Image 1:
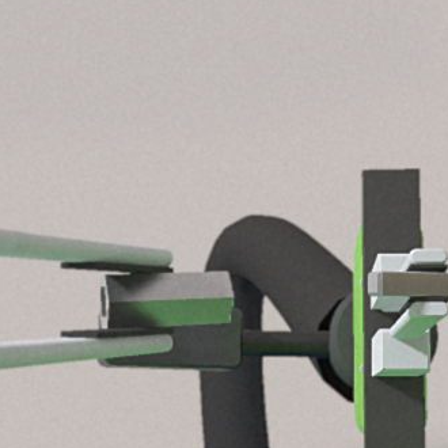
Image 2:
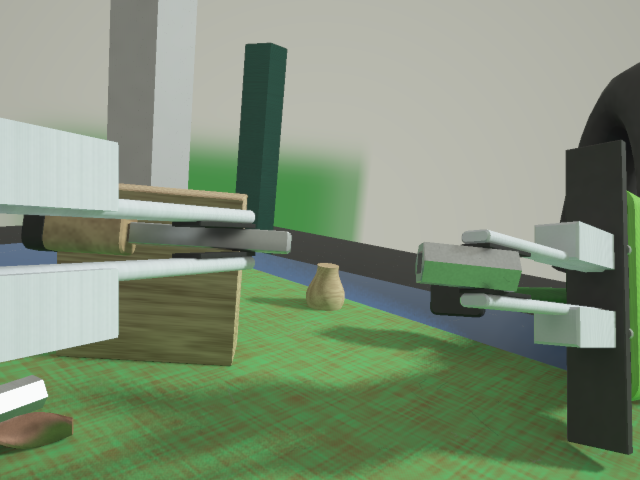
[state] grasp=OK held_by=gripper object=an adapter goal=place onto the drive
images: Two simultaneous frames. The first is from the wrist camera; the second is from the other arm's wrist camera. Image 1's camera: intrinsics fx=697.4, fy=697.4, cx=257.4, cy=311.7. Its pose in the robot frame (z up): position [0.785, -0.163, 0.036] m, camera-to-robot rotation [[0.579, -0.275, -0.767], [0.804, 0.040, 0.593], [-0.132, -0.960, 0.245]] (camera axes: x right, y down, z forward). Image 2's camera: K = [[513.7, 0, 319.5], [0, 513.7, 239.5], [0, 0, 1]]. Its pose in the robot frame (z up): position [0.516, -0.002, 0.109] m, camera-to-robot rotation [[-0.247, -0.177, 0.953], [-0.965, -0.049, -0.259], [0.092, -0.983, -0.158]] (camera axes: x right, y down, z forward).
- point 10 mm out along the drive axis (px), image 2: (323, 245)
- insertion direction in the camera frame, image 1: [0.93, 0.00, 0.37]
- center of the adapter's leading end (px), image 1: (224, 297)
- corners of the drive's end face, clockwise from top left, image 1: (367, 274), (378, 273), (378, 293), (367, 294)
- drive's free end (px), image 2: (290, 243)
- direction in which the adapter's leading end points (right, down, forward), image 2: [-0.99, -0.10, 0.00]
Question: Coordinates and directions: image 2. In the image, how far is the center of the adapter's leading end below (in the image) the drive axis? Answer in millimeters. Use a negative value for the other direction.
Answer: 3
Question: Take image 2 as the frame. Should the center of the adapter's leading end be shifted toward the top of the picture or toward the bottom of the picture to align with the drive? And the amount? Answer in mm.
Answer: up, 3 mm
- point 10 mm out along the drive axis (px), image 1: (337, 283)
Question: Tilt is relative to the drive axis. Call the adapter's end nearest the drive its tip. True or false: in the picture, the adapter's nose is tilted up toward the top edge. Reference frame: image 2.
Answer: True
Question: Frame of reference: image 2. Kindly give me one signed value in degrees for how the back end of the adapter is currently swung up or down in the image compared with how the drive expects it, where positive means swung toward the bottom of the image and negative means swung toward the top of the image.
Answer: +2°
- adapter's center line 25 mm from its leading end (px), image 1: (118, 301)
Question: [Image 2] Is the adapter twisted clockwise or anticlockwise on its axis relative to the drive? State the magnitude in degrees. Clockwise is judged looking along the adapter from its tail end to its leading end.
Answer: clockwise, 1 deg
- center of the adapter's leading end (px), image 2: (419, 262)
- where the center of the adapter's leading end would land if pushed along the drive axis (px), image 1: (369, 298)
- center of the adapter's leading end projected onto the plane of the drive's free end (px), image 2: (289, 254)
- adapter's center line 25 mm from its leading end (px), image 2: (502, 271)
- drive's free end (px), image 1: (372, 283)
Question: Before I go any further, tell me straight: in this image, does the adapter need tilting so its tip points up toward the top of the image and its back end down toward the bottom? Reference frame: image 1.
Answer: No
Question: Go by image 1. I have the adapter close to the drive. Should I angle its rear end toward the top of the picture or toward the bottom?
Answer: Top
